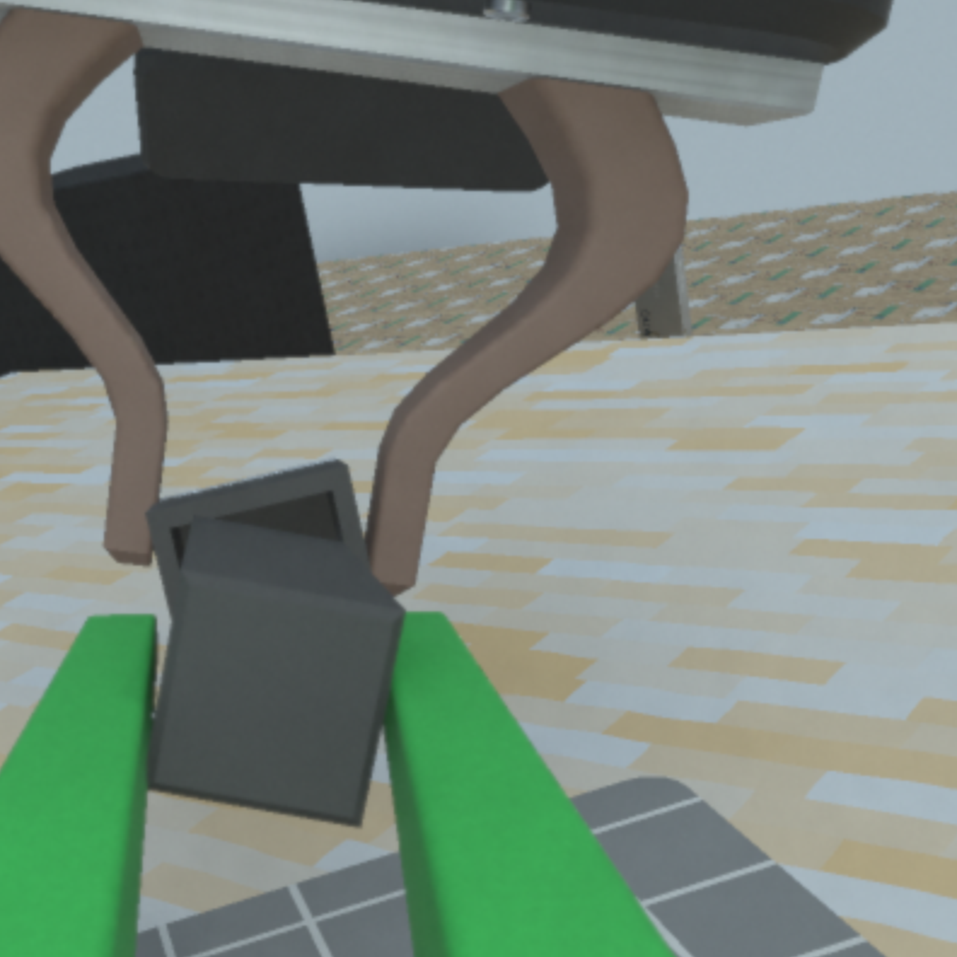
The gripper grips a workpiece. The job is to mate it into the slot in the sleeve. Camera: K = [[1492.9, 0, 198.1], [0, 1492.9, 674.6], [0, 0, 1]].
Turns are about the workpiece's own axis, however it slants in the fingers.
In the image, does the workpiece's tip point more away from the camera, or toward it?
away

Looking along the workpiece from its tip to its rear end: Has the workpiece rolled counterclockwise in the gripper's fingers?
yes

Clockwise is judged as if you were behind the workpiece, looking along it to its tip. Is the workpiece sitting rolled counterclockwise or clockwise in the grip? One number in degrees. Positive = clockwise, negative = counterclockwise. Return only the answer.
+11

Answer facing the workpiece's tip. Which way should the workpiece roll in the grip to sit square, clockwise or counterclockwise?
clockwise

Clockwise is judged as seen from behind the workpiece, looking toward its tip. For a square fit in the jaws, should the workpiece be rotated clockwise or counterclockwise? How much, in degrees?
counterclockwise, 11°
